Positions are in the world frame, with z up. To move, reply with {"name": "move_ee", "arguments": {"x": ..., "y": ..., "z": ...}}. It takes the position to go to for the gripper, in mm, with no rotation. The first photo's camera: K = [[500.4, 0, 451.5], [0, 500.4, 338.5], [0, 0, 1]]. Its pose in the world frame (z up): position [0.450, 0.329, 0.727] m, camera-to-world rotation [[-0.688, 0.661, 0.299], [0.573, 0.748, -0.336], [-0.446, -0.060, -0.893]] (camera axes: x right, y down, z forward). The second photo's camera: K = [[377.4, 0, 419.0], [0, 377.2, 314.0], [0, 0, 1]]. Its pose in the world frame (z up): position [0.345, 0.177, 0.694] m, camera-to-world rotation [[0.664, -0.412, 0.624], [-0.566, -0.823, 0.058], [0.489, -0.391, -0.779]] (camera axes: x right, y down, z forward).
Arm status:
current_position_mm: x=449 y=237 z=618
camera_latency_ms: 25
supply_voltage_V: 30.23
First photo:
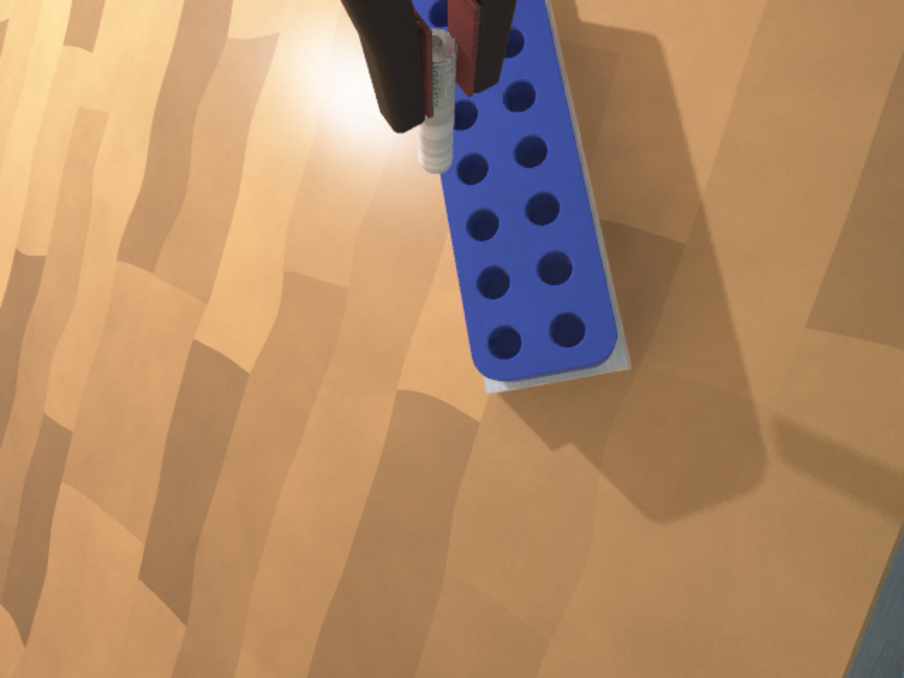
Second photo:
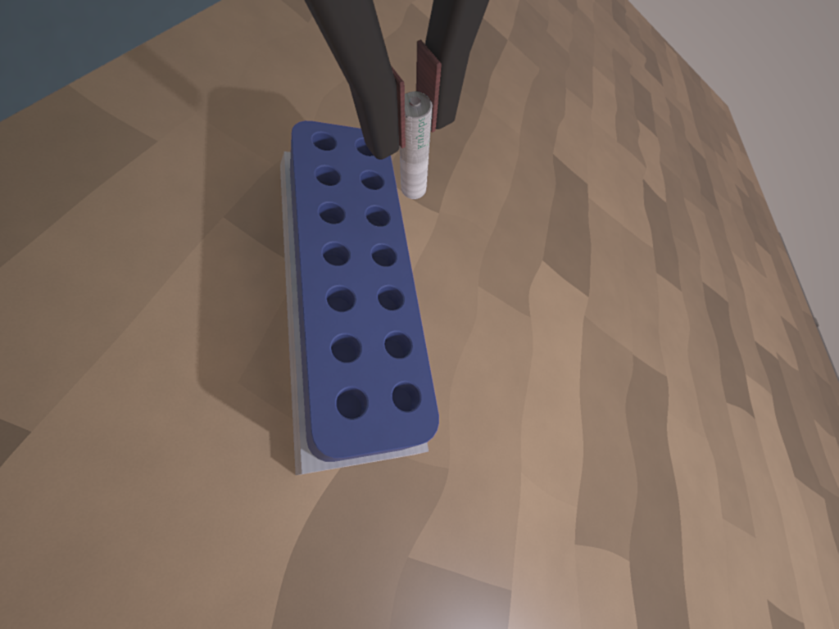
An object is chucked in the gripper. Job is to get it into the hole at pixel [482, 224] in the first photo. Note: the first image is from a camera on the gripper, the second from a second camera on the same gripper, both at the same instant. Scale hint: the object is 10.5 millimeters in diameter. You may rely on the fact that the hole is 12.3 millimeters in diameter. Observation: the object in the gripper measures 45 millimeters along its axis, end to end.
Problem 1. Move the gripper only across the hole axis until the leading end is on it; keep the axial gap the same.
{"name": "move_ee", "arguments": {"x": 450, "y": 250, "z": 617}}

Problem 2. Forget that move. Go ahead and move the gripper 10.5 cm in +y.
{"name": "move_ee", "arguments": {"x": 449, "y": 342, "z": 618}}
